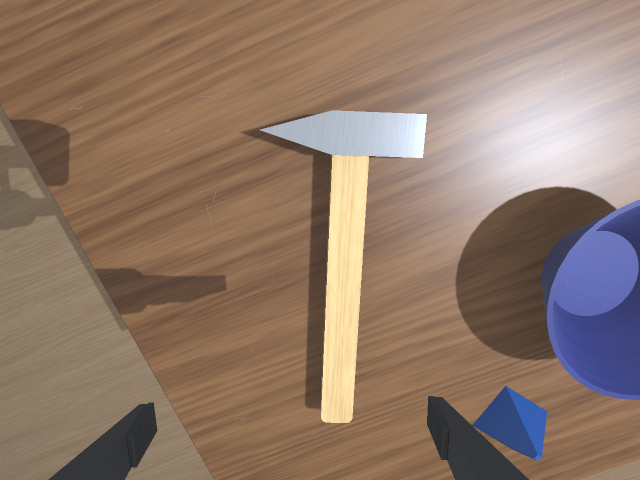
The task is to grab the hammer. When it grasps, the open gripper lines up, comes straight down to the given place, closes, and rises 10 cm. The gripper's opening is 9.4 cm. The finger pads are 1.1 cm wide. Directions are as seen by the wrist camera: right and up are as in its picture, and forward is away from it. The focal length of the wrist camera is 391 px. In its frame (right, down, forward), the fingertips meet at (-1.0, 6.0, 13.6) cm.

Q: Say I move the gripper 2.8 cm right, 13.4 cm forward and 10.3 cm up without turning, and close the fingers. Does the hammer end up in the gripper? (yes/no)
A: yes
